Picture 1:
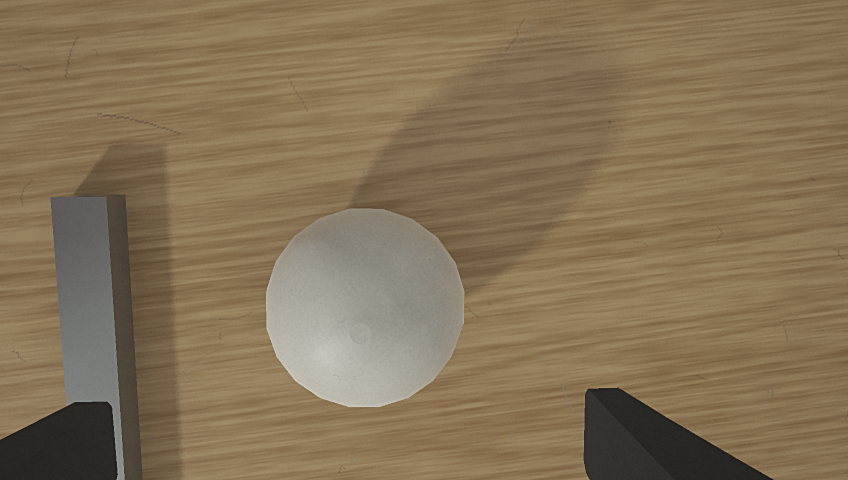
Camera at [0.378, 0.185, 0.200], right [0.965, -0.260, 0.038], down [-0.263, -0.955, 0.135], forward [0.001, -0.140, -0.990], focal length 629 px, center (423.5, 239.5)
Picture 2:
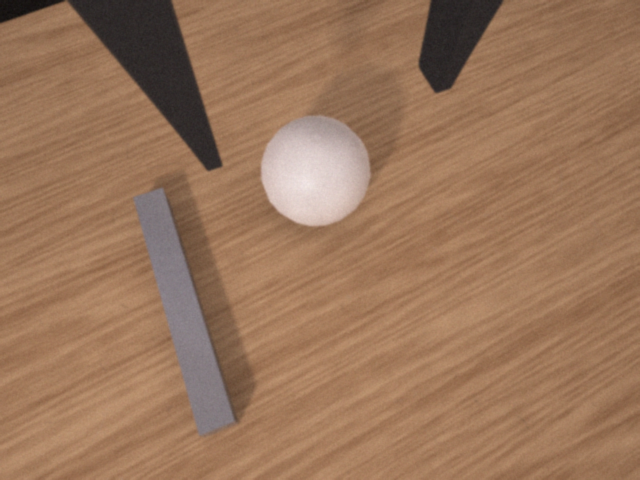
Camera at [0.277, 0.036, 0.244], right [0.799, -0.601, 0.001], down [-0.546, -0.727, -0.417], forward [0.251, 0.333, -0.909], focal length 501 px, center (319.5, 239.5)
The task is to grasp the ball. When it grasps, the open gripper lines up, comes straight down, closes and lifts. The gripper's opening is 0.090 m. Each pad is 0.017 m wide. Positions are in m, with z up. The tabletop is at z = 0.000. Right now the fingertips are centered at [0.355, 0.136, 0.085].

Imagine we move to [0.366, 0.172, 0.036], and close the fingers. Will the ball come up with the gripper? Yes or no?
No
